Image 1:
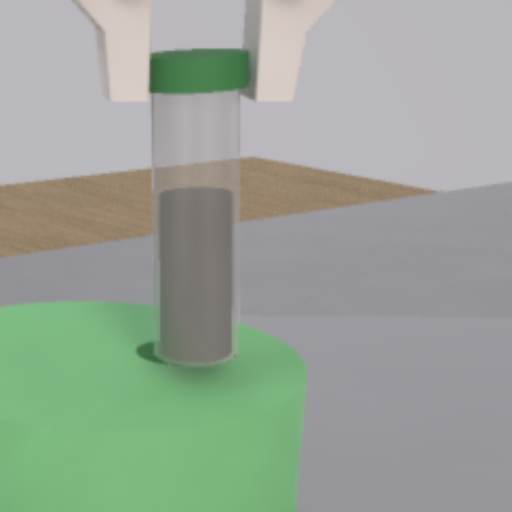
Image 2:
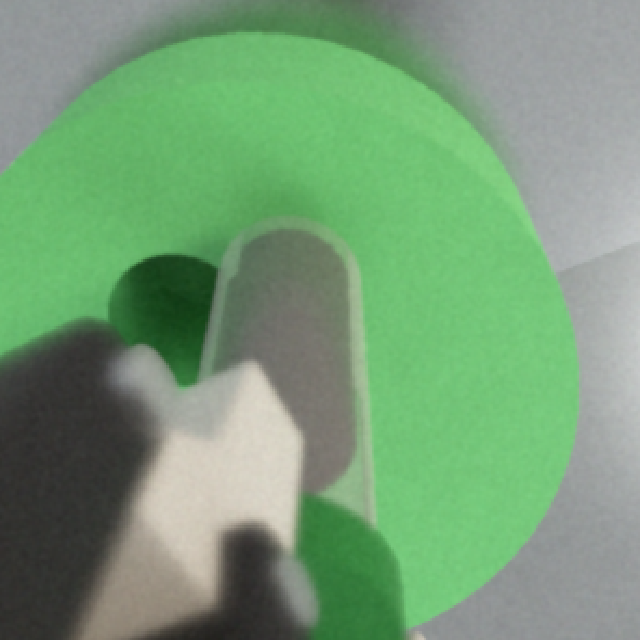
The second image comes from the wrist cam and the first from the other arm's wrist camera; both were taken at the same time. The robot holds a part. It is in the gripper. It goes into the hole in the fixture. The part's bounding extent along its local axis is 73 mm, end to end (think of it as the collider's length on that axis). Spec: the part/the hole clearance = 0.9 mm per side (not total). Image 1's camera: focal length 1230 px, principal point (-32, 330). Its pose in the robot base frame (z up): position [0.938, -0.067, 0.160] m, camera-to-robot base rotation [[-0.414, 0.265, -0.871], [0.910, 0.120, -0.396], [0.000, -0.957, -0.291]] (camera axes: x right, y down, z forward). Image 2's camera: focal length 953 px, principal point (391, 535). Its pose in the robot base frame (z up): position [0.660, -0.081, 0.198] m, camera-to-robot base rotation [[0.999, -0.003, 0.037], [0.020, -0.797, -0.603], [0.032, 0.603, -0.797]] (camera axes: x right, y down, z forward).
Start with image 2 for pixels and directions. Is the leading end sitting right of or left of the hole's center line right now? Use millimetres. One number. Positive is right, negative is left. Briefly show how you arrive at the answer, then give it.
Leading end at (290, 281), hole at (180, 323)
Gap along the axis ≈ 5.5 mm
Pushed straight in, it lands at (292, 267)
Its miss has a component of 95.1 px right
Scale that way ≈ 6.71 px/mm
Offset = 95.1 / 6.71 = 14.2 mm
=> 14.2
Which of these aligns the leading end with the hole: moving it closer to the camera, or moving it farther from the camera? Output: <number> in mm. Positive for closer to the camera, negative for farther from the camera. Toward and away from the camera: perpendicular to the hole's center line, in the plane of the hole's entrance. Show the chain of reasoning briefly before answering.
Image 2: leading end at (290, 281), hole at (180, 323)
Image 1: leading end at (196, 356), hole at (177, 352)
Let g be the gap along the axis, d the offset away from image 2's camera, and s the offset to the right in image 2
s ≈ 14.2 mm
In image 2 it looks -11.3 mm out along the axis: 0.45 g + 0.89 d - 0.09 s = -11.3
In image 1 it looks -0.7 mm out along the axis: 0.95 g + 0.16 d - 0.26 s = -0.7
Solving: g = 5.5 mm, d = -14.0 mm
=> -14.0
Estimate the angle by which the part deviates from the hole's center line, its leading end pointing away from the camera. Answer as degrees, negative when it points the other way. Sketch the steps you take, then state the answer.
If it were straight, the part would be seen about 23° from end-on
It's seen about 25° from end-on
Its tail end leans 25 - 23 = 2° farther from the camera, so its leading end points closer to the camera
=> -2
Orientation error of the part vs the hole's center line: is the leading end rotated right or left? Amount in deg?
Left, 2 degrees
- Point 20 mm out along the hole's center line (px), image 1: (181, 279)
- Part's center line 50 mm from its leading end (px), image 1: (195, 154)
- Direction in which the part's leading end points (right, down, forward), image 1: [0.06, 0.96, 0.29]
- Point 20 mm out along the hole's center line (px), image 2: (159, 385)
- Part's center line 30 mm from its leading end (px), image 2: (283, 390)
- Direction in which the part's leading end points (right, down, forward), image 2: [-0.05, -0.64, 0.76]
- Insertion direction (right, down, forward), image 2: [-0.03, -0.60, 0.80]
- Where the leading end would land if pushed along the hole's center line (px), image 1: (195, 377)
